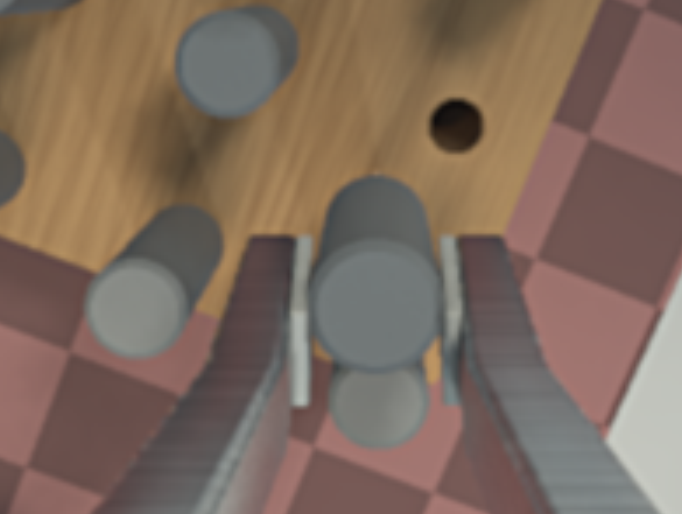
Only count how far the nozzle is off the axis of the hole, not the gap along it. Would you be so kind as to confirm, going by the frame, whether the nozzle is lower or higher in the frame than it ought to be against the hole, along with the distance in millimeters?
Lower, 8 mm
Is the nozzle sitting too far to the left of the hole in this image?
Yes
